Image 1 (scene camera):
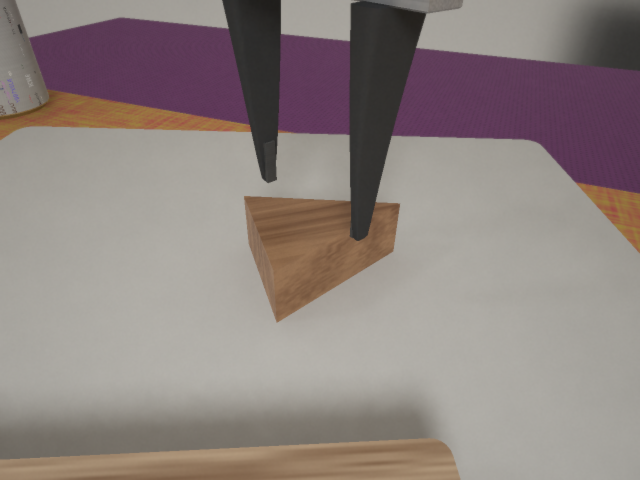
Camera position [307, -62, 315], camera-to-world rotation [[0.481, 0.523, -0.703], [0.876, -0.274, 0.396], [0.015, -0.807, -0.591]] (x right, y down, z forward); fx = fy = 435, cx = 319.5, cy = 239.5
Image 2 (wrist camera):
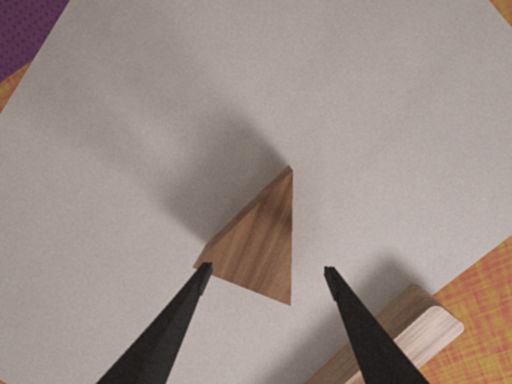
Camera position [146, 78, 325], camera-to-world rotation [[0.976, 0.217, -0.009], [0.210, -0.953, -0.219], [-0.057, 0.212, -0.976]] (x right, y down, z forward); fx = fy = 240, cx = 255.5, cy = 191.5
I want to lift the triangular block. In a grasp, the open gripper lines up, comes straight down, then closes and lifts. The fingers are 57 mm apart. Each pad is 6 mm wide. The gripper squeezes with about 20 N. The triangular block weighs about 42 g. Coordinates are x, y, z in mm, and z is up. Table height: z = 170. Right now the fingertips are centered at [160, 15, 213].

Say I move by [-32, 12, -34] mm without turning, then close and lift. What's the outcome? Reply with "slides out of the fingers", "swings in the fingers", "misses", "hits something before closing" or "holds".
hits something before closing

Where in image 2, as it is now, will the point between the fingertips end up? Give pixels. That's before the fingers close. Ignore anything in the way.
[223, 213]

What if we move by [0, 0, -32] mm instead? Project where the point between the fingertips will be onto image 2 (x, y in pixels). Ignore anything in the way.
[268, 242]

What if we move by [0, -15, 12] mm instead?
[260, 310]

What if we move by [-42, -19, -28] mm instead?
[197, 257]

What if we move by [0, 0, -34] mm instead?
[268, 241]
